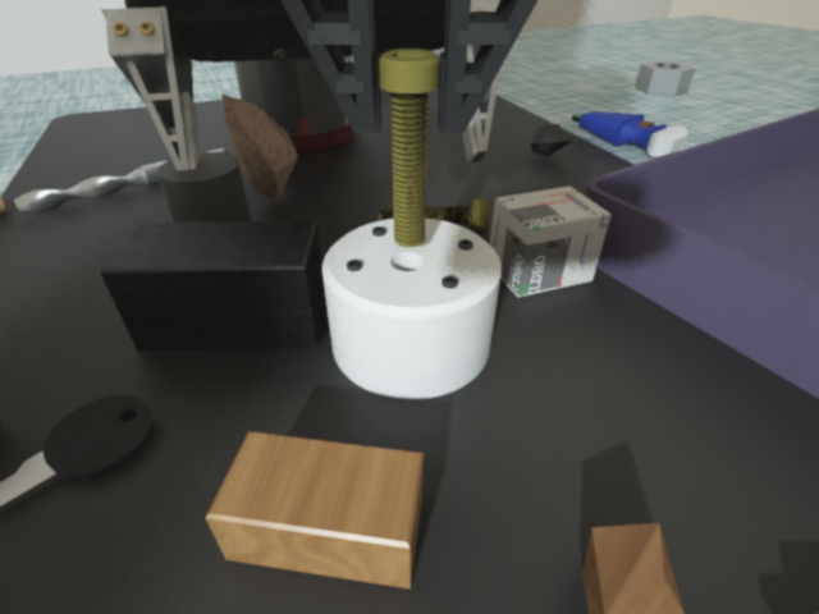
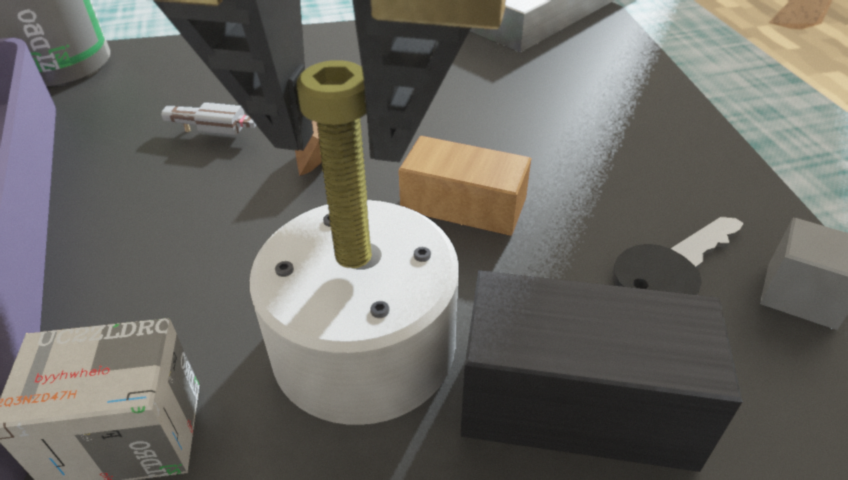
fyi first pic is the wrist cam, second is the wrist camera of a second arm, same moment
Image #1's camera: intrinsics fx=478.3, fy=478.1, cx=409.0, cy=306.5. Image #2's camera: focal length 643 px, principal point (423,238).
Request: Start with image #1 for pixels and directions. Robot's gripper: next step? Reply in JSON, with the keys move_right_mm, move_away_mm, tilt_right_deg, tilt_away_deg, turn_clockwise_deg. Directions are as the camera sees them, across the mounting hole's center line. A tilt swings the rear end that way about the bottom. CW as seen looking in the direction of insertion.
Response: {"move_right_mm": -0.5, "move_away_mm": -4.2, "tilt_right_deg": 0, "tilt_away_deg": 1, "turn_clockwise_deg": 0}
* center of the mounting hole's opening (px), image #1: (407,261)
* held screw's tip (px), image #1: (409,240)
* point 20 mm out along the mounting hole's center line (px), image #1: (407,186)
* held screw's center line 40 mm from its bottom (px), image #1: (409,66)
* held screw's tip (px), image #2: (353,256)
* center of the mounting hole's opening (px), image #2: (362,255)
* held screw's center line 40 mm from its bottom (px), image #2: (334,87)
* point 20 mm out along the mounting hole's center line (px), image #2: (354,184)
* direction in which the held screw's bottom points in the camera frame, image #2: [0.00, 0.74, 0.68]
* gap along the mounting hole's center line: 3.8 mm
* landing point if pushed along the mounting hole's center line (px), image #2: (354,268)
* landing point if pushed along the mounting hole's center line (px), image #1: (409,252)
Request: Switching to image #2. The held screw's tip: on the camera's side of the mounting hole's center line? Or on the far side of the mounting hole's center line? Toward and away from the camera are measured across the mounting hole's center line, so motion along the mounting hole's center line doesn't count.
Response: camera's side
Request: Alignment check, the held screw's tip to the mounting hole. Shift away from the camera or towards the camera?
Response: away
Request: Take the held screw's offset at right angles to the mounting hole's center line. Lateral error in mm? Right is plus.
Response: -1.9 mm
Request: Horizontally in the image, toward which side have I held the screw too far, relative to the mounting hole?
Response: The left.
